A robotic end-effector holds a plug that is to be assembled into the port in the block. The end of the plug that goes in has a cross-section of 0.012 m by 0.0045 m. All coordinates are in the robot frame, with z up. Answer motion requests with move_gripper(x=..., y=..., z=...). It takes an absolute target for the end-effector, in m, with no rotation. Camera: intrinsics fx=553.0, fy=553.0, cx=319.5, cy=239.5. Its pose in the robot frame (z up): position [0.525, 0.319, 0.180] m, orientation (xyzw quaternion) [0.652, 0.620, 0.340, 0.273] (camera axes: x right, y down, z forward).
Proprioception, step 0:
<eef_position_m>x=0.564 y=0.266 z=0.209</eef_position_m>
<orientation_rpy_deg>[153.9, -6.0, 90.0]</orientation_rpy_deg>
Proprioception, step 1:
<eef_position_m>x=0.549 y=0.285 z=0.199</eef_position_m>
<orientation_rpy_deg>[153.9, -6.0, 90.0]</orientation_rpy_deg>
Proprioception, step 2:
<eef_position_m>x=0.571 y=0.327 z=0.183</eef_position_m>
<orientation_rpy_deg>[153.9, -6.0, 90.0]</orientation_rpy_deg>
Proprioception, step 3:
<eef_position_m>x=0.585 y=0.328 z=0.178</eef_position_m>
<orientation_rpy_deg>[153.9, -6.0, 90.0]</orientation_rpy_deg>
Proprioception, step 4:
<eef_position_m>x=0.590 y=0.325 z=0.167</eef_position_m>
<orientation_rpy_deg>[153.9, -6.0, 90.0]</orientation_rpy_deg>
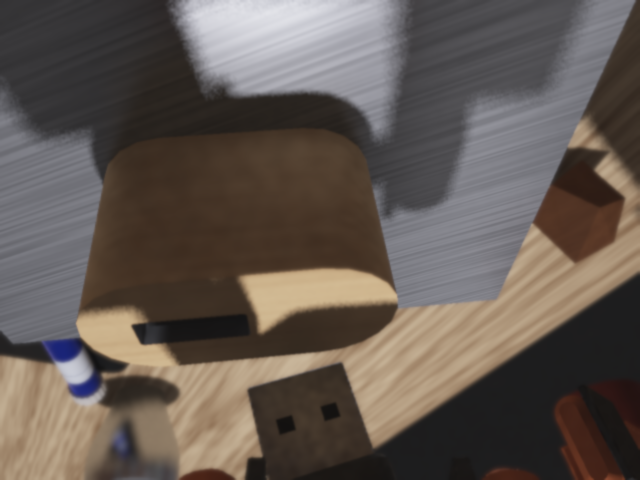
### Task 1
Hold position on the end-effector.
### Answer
move_gripper(x=0.590, y=0.325, z=0.167)
